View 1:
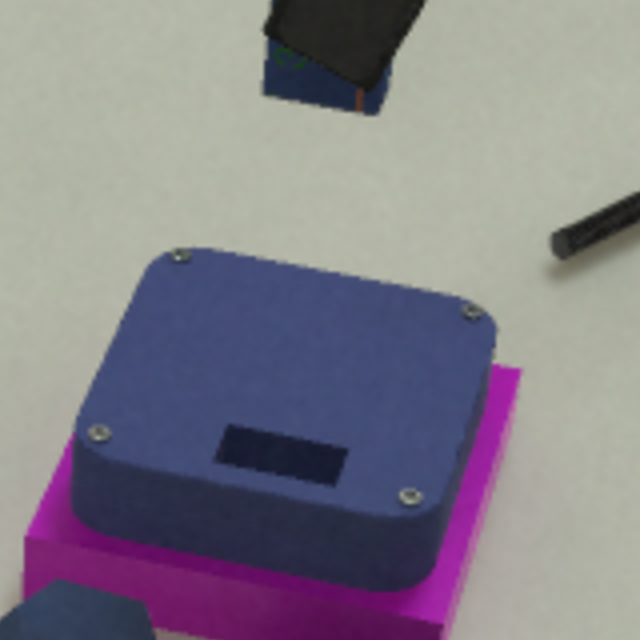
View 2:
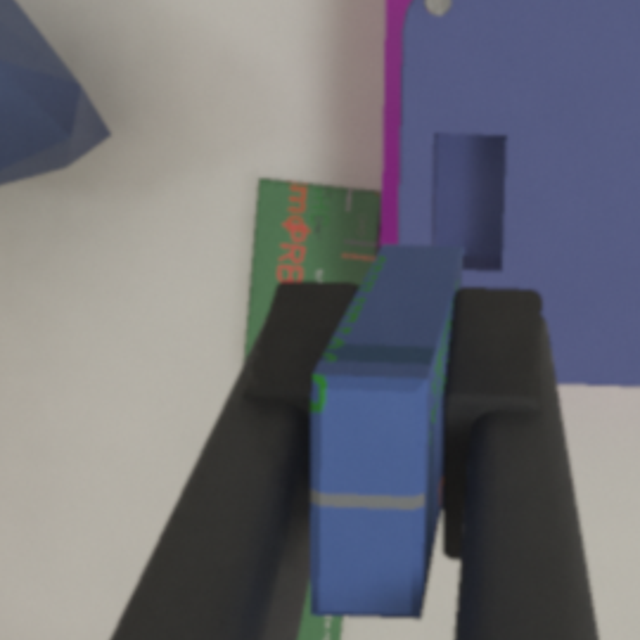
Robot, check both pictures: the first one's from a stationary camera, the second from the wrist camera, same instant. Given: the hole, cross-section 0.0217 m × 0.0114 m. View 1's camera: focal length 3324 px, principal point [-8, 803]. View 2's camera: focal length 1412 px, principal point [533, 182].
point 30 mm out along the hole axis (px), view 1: [297, 311]
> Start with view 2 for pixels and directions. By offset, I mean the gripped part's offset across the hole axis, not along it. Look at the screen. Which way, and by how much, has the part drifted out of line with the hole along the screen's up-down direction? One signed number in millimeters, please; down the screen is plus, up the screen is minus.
+0.6 mm
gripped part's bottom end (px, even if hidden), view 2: [421, 330]
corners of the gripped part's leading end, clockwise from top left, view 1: [277, 75], [383, 94], [374, 116], [267, 97]
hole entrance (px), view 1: [281, 455]
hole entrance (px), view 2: [468, 202]
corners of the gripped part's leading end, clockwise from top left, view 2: [391, 250], [455, 252], [451, 408], [388, 406]
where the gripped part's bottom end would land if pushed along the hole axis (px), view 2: [459, 206]
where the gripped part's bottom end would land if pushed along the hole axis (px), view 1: [283, 460]
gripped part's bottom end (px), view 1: [325, 95]
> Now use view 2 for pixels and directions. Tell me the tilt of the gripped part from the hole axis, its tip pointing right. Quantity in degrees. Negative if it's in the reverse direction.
0
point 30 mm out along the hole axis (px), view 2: [457, 242]
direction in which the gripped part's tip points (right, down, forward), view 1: [-0.03, 0.72, 0.69]
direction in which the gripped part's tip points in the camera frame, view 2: [0.01, -0.16, 0.99]
